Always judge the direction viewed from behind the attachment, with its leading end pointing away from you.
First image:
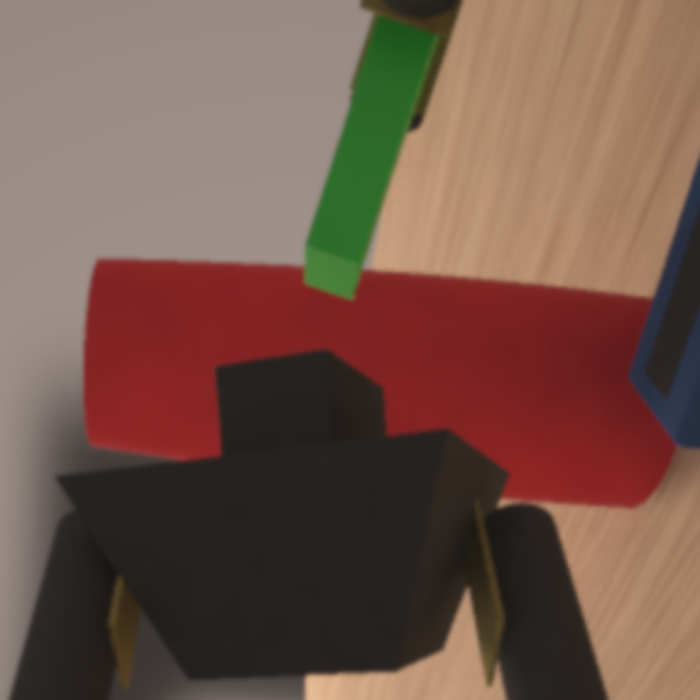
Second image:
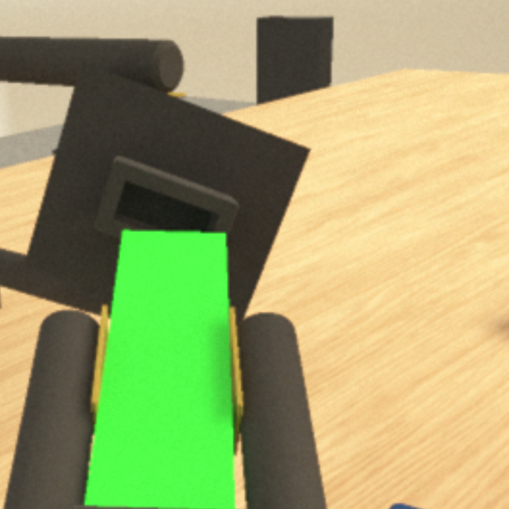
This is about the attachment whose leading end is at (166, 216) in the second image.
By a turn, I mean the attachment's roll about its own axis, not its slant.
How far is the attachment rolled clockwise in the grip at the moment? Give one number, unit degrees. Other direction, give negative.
-18
